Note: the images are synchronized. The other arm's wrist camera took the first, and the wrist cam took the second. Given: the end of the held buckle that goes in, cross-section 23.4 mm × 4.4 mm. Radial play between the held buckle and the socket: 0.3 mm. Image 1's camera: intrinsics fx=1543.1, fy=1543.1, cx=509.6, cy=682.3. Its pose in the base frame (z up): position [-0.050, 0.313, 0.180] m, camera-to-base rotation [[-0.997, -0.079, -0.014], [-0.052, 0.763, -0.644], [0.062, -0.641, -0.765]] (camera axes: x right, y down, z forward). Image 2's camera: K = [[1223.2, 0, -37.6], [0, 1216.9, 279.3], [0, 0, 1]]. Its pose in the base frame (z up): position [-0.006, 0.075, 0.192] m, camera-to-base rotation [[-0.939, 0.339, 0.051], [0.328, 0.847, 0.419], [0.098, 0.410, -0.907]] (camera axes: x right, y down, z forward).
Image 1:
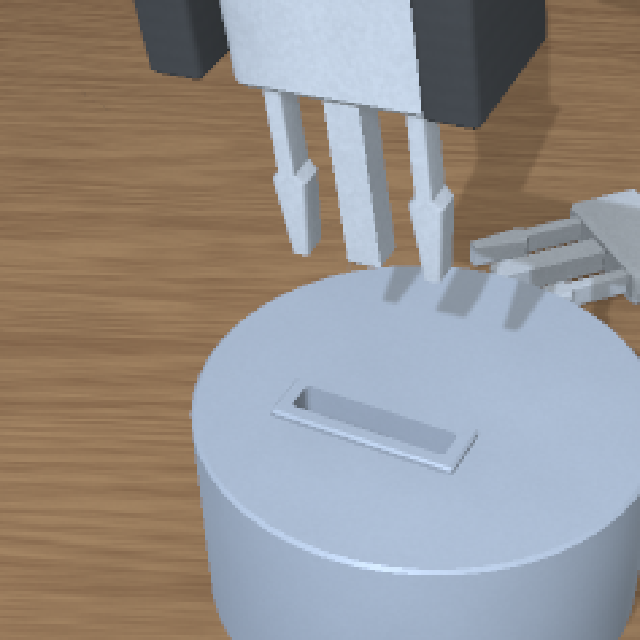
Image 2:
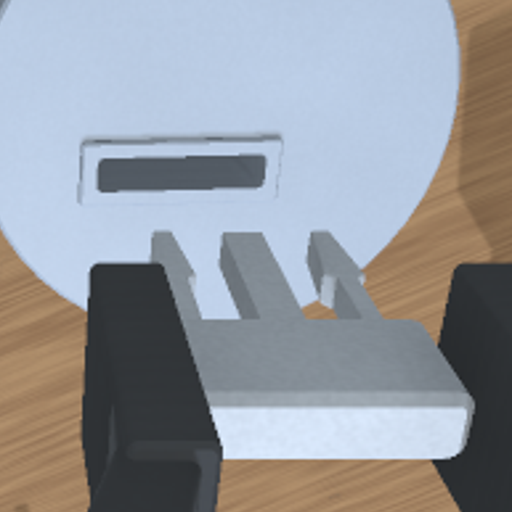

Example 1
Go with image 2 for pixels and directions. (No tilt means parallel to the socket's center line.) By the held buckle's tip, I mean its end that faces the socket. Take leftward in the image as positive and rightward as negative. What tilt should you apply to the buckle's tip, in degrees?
5.6°
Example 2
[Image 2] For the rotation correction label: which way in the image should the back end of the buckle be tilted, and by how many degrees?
Right, 5.6°
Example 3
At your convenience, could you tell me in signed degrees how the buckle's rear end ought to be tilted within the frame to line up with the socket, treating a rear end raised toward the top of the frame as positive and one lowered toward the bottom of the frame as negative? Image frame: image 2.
+3.3°
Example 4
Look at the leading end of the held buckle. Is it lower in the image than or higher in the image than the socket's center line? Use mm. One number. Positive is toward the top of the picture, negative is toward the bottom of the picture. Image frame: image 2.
0
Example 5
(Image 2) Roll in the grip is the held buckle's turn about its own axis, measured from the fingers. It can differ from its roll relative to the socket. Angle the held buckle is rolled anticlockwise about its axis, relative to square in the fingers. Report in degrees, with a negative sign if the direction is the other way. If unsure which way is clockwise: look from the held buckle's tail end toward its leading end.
0.0
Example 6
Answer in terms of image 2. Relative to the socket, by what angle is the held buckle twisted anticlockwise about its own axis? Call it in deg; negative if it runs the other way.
0.6
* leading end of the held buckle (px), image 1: (372, 257)
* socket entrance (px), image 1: (374, 419)
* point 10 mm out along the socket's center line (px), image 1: (373, 363)
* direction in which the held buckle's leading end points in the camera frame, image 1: [0.05, 0.63, 0.78]
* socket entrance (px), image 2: (181, 173)
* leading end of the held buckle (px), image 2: (239, 247)
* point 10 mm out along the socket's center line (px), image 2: (201, 198)
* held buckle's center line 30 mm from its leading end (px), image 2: (301, 381)
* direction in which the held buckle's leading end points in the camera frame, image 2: [0.00, -0.46, 0.89]
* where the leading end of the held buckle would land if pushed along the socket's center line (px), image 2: (180, 172)
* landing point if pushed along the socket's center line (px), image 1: (373, 418)
